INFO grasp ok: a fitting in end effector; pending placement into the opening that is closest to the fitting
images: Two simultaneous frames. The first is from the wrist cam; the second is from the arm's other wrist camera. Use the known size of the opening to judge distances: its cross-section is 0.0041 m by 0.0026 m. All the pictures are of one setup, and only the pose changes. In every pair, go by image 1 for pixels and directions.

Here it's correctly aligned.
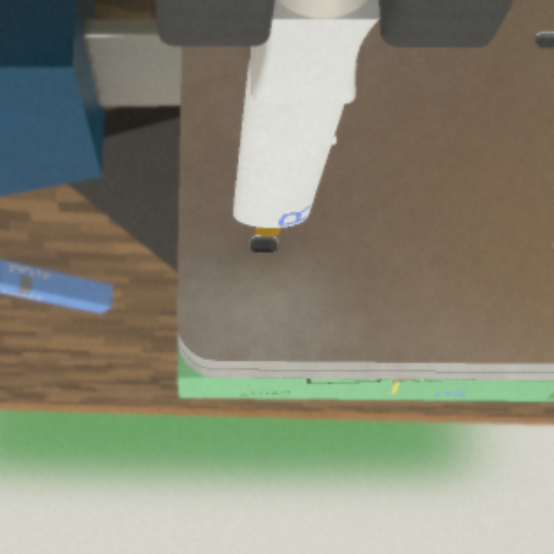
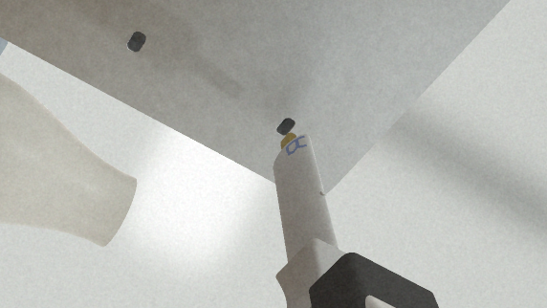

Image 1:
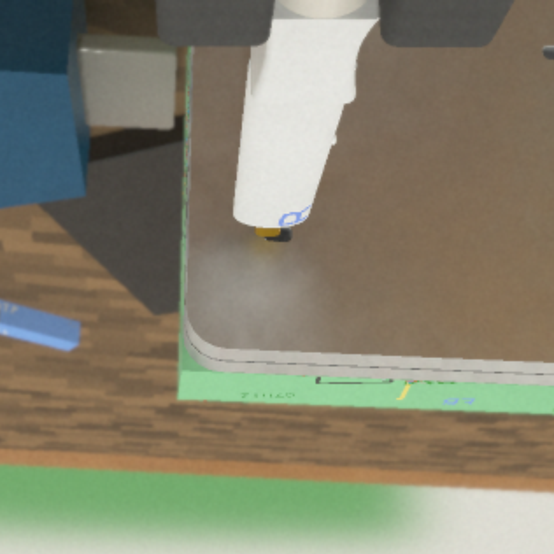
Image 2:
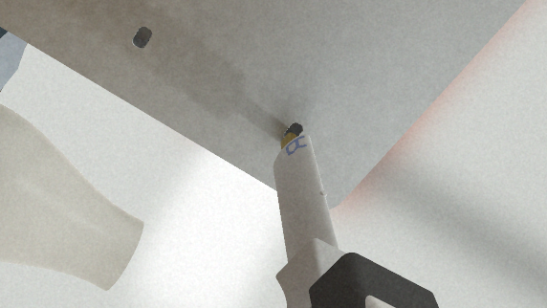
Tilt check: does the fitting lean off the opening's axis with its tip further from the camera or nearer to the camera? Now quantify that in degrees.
further, 5.5 degrees
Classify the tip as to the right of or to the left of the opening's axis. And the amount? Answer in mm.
left, 1.6 mm
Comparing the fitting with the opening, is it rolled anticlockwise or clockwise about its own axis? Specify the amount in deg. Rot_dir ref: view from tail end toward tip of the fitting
anticlockwise, 0.7 degrees
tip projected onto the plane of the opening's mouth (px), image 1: (266, 232)

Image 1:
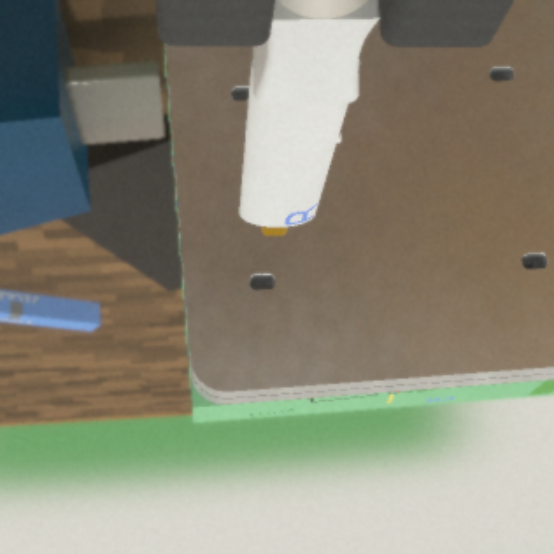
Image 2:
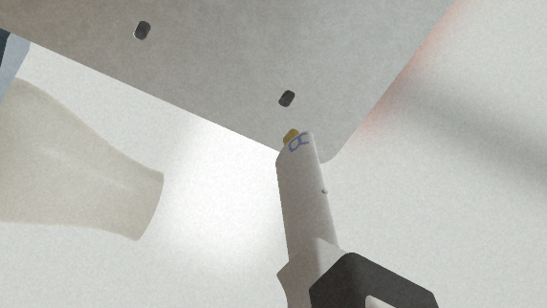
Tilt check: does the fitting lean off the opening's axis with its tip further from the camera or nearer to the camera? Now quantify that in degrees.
further, 0.3 degrees
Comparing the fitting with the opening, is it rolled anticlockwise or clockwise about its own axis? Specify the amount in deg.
clockwise, 5.1 degrees
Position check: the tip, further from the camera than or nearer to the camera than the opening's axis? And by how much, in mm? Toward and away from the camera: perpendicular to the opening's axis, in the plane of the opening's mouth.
further, 1.4 mm
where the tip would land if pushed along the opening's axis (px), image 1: (263, 273)

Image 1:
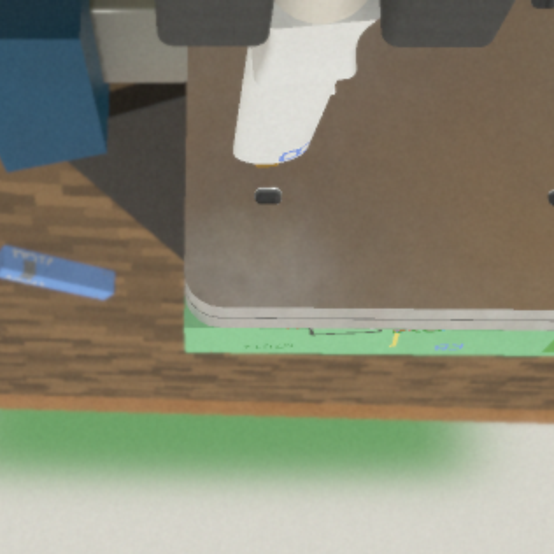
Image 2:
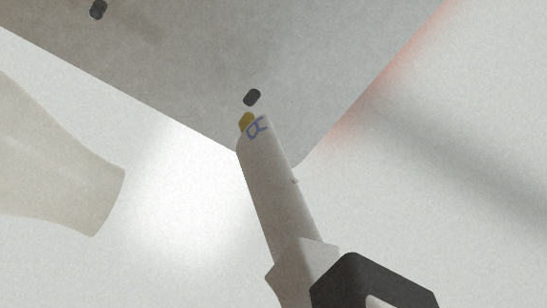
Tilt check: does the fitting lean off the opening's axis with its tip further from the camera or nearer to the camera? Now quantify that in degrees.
further, 12.4 degrees
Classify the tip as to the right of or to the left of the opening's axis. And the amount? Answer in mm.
left, 1.2 mm
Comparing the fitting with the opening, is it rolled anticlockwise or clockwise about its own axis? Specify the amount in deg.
anticlockwise, 5.4 degrees
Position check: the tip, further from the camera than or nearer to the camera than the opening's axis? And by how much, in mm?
further, 1.1 mm
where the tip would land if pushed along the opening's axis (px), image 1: (261, 188)

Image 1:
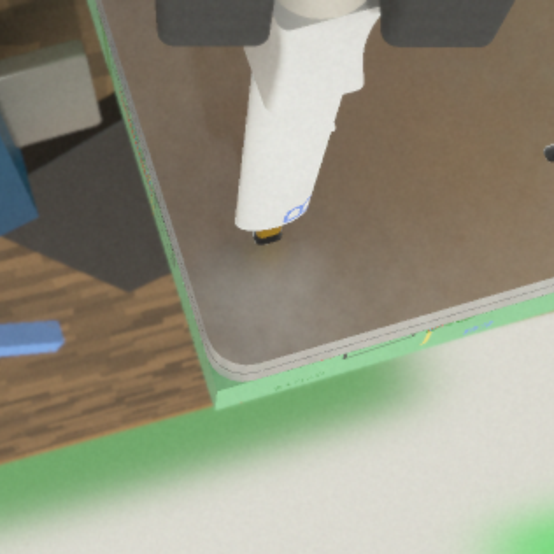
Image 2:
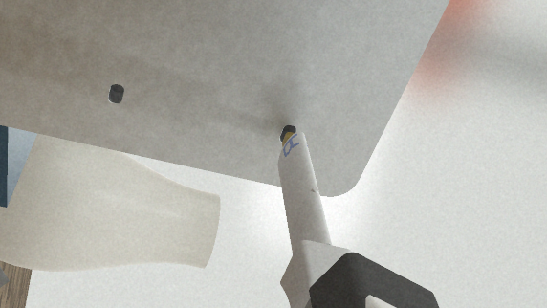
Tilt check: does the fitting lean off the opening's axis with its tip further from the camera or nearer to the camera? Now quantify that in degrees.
0.0 degrees
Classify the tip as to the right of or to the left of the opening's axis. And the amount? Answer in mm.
left, 0.1 mm
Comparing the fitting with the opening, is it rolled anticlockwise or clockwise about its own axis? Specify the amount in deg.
0.0 degrees
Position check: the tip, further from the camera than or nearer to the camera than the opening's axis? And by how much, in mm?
nearer, 0.1 mm
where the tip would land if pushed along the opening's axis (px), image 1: (266, 234)
